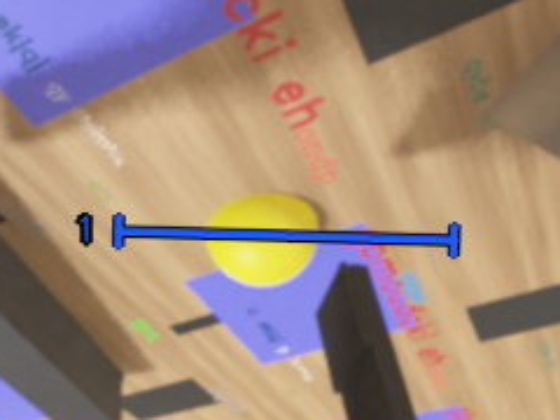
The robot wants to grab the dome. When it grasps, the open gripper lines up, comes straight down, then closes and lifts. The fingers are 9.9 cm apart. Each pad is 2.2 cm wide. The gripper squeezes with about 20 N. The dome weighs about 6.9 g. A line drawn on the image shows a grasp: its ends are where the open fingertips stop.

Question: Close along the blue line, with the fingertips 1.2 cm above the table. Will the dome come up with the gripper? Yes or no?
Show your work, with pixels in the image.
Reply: Open fingertips: (118, 231) and (454, 240)
Way in: clear.
The fingers overlap it by 0.6 cm from their tips.
They meet a corner or a slope.
That's too steep for friction to hold.
Answer: No
